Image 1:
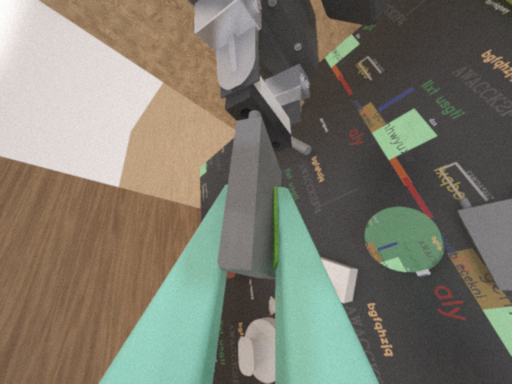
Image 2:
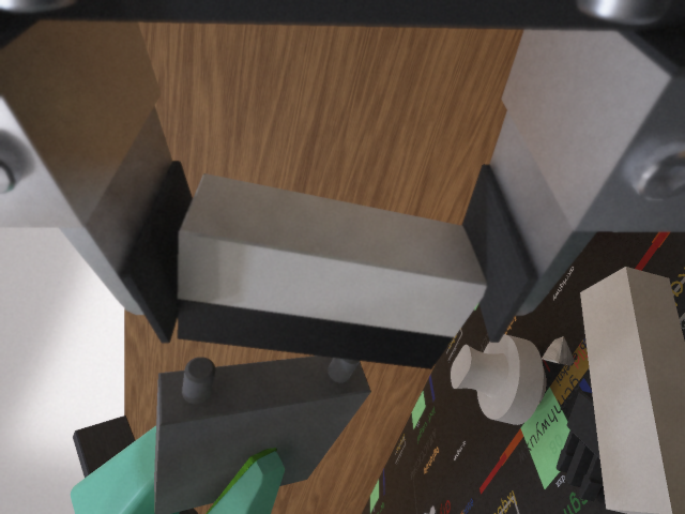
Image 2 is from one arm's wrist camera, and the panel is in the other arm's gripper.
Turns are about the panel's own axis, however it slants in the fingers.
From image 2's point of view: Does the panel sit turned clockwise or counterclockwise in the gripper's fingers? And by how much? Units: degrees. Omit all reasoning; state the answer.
Clockwise, 18.2 deg
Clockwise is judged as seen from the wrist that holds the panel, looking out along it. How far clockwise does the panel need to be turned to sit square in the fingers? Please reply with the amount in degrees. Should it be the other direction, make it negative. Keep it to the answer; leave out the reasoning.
18.2
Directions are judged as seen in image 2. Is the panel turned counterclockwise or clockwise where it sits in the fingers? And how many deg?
Clockwise, 18.2 deg
